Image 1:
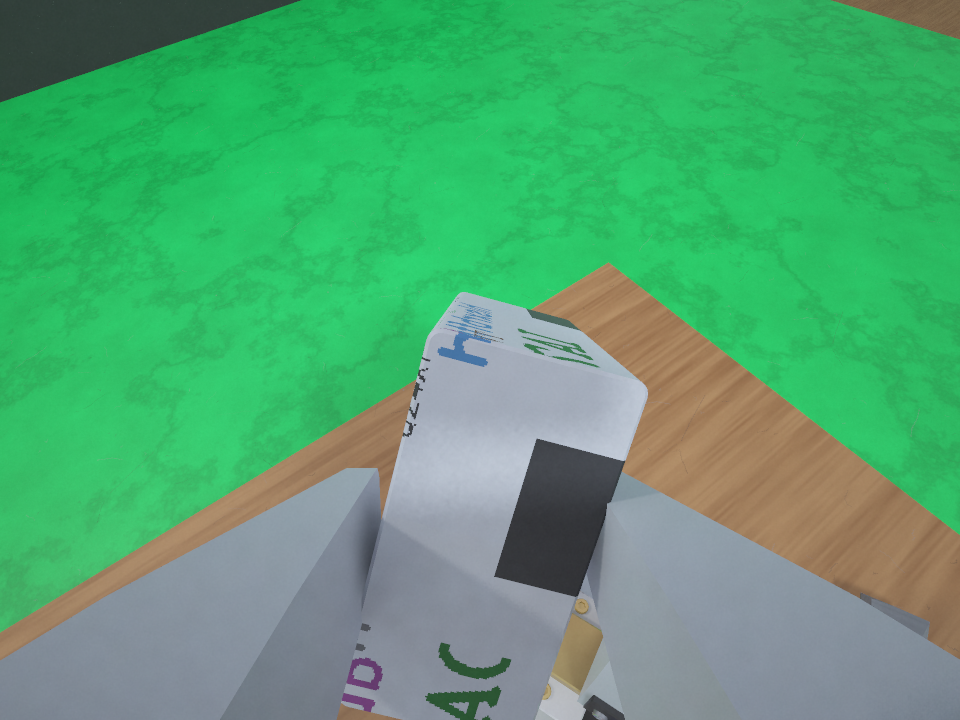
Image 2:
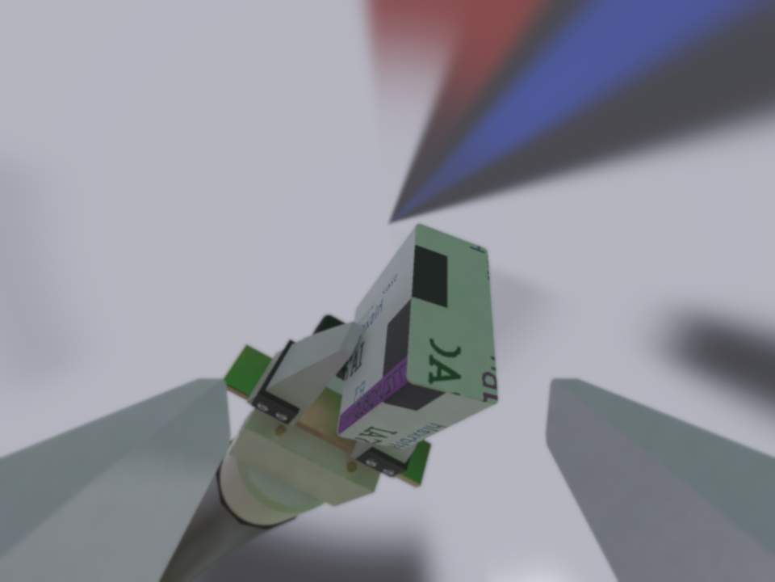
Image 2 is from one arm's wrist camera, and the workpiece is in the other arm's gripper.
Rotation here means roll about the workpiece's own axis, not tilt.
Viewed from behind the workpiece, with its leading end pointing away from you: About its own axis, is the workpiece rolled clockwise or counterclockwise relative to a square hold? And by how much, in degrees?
clockwise, 15°
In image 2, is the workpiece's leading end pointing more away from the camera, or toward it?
toward
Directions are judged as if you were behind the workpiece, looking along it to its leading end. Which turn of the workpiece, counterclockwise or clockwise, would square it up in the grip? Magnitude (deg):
counterclockwise, 15°
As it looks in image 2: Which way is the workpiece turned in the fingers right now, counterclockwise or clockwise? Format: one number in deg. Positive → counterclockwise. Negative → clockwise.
15
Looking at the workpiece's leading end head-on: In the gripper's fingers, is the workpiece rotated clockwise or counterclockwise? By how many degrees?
counterclockwise, 15°
